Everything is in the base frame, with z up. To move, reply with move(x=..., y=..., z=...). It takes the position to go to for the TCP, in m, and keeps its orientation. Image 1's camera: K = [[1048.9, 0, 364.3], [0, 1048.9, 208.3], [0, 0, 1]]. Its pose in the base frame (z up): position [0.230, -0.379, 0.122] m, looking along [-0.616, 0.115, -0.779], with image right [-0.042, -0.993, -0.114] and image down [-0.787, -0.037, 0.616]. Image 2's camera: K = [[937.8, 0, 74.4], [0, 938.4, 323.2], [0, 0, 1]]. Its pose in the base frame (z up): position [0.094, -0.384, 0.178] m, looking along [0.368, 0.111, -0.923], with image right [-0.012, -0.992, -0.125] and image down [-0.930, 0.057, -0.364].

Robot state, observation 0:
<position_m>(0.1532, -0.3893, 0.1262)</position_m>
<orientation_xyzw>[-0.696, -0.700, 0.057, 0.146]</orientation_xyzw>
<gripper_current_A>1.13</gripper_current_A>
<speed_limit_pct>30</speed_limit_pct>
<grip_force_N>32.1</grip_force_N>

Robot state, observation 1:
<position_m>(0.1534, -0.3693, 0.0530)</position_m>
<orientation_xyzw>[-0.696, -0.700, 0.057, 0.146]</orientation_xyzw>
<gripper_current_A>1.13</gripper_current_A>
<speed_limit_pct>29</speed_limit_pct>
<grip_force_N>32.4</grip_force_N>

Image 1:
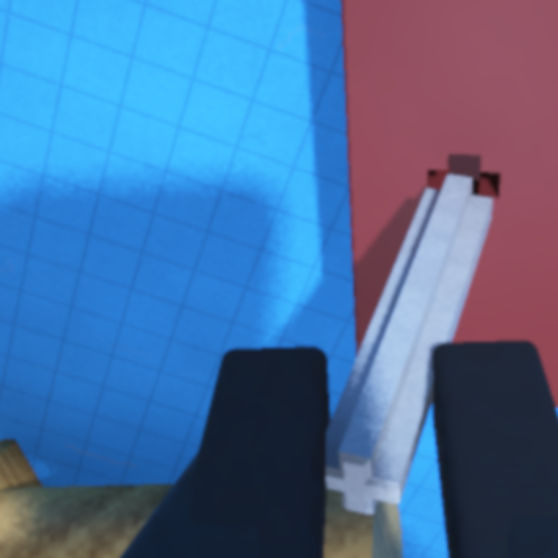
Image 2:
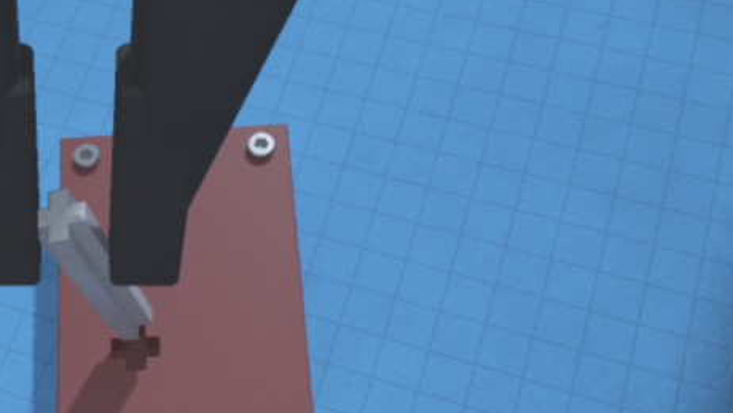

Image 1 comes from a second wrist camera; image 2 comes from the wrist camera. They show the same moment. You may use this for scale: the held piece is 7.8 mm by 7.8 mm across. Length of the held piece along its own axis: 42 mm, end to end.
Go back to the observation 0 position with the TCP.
move(x=0.1532, y=-0.3893, z=0.1262)
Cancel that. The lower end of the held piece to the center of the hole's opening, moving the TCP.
move(x=0.1507, y=-0.3695, z=0.0462)
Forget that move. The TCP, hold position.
move(x=0.1534, y=-0.3693, z=0.0530)
